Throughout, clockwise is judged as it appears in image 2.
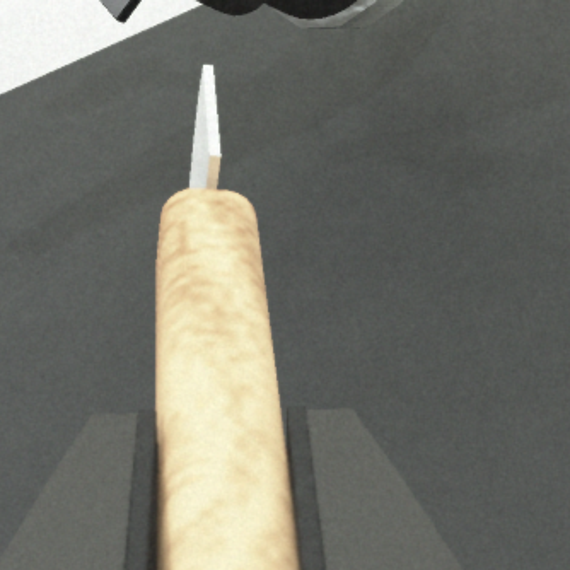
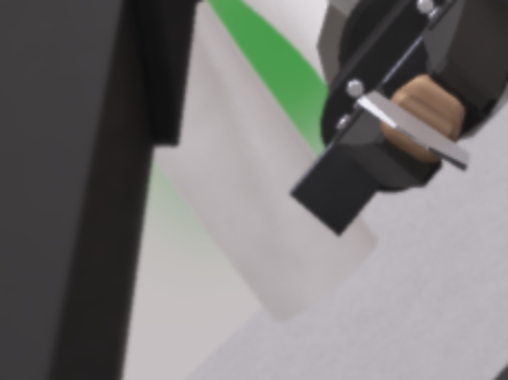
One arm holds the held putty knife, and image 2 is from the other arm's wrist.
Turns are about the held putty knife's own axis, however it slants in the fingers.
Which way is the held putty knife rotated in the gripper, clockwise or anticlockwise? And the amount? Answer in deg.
8 deg anticlockwise
